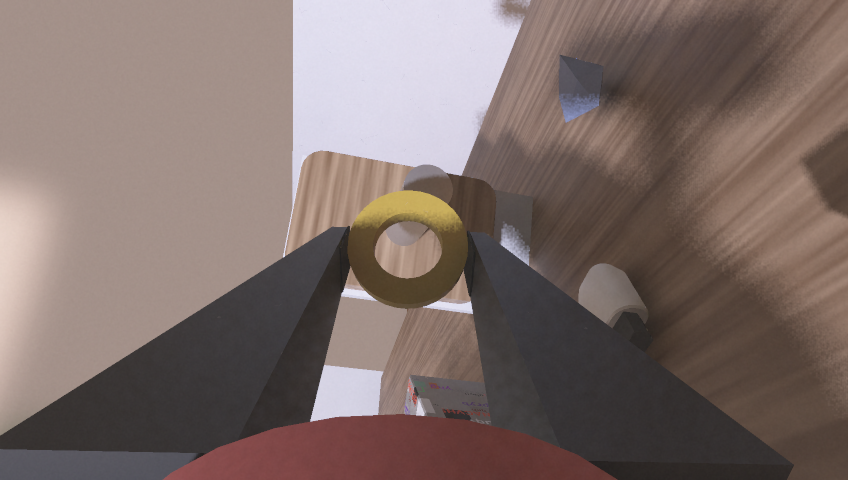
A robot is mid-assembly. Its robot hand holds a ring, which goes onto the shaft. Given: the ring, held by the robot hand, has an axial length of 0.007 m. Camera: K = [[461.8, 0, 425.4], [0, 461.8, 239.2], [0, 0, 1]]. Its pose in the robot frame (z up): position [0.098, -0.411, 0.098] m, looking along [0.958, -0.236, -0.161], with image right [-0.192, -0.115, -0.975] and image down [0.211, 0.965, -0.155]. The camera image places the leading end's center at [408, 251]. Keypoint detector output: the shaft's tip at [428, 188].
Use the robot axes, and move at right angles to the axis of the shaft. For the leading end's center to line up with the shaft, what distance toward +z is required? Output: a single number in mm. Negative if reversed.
-6.5
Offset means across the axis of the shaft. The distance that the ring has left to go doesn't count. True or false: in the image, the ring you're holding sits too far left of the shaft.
True
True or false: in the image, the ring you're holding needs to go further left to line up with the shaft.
False
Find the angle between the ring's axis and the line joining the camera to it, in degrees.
19
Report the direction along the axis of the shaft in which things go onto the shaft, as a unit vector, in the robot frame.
[1.00, 0.00, 0.00]
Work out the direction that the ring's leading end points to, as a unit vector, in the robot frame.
[0.98, 0.12, -0.19]
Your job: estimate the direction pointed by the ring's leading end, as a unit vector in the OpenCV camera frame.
[-0.02, 0.35, 0.94]
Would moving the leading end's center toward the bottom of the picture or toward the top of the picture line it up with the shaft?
up
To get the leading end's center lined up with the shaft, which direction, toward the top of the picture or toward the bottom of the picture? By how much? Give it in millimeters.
26.9 mm up
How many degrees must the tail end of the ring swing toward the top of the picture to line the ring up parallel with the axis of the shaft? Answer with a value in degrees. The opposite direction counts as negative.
-8
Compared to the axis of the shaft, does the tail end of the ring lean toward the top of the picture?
yes
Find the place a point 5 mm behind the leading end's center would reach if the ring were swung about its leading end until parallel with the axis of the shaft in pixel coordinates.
[410, 248]
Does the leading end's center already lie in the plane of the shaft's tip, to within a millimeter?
no
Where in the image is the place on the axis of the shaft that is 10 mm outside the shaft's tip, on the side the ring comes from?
[434, 178]
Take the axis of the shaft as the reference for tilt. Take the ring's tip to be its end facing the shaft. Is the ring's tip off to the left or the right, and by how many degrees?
The right, 10°
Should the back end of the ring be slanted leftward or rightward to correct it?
It should be slanted rightward.
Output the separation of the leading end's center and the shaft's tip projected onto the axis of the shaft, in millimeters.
16.4
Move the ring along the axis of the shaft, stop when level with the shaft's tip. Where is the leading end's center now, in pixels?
[400, 260]
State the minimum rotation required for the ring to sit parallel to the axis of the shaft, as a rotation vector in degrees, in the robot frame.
[0, -11, -7]
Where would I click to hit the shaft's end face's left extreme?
[403, 186]
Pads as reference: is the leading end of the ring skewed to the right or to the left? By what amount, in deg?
2 degrees right
